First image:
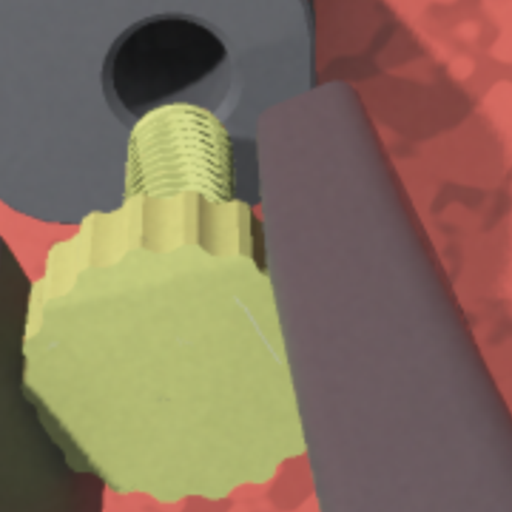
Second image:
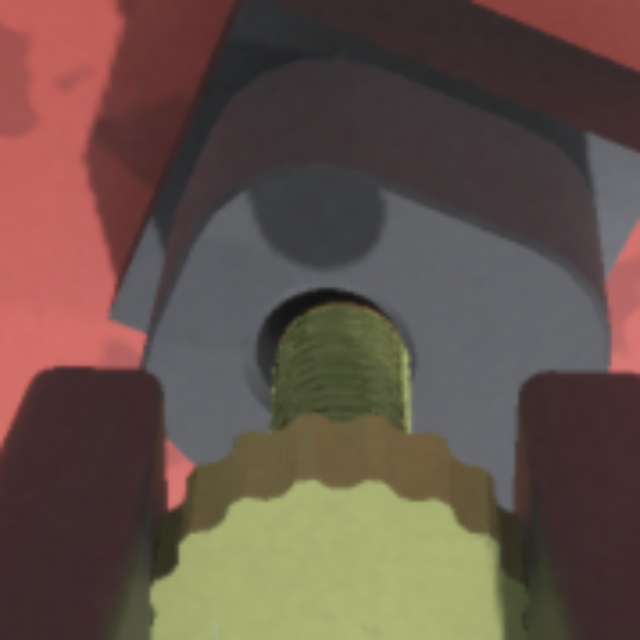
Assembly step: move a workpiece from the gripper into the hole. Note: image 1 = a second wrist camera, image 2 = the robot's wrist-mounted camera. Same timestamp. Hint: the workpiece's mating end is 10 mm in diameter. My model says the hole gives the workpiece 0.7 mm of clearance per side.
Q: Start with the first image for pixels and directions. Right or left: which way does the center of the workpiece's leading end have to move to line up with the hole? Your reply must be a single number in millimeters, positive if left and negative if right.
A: +0.4
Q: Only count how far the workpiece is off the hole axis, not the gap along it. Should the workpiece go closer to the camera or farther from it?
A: Closer
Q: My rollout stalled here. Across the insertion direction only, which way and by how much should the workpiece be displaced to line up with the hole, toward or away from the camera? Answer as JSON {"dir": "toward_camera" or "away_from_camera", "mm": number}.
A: {"dir": "toward_camera", "mm": 4.1}
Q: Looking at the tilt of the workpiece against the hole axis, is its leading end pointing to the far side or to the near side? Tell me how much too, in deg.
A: 2 degrees to the near side
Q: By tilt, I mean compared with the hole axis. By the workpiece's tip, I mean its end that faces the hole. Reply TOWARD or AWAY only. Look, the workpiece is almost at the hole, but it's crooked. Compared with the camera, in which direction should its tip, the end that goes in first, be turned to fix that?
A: AWAY
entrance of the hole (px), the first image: [172, 78]
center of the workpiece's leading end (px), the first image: [180, 148]
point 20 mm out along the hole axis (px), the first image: [177, 175]
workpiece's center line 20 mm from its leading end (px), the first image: [179, 262]
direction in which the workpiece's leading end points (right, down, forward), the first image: [0.00, -0.49, 0.87]
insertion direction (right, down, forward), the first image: [-0.03, -0.46, 0.89]
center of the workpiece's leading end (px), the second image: [341, 359]
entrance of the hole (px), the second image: [328, 359]
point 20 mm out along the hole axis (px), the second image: [315, 498]
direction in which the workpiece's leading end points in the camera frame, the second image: [0.00, -0.49, 0.87]
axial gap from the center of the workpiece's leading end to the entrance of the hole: 6.8 mm
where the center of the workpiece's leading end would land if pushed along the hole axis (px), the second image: [345, 315]
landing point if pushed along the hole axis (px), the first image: [178, 116]
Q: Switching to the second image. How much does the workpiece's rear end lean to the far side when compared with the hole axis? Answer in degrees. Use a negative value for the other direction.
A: -1
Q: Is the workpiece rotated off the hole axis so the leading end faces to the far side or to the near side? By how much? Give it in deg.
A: 1 degree to the far side
